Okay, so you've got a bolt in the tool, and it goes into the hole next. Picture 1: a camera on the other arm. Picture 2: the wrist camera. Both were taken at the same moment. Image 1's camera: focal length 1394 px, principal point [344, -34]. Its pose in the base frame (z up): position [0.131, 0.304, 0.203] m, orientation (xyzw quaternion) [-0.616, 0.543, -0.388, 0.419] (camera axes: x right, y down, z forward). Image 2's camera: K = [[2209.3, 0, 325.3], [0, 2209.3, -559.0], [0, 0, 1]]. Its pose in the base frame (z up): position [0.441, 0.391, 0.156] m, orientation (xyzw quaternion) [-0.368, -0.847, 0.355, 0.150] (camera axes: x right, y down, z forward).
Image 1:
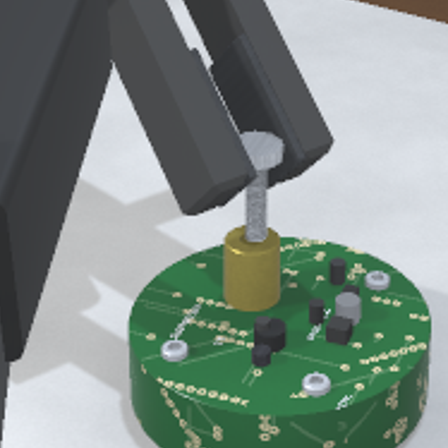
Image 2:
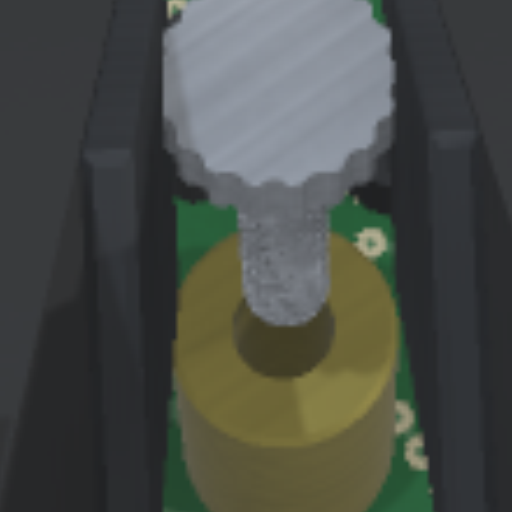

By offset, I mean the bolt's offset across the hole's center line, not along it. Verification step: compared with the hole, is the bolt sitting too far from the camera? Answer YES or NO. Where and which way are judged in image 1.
NO
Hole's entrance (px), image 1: [252, 238]
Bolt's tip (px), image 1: [256, 236]
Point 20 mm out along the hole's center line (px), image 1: [252, 160]
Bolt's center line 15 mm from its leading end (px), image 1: [256, 178]
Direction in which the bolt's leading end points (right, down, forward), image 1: [-0.02, 0.94, 0.35]
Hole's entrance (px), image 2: [283, 327]
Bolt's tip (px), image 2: [286, 285]
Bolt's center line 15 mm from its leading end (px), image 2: [280, 157]
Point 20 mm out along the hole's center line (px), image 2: [275, 156]
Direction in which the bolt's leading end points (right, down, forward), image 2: [0.01, 0.71, 0.70]
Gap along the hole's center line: 1 mm
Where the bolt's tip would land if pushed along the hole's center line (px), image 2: [286, 296]
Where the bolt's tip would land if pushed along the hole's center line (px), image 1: [256, 242]
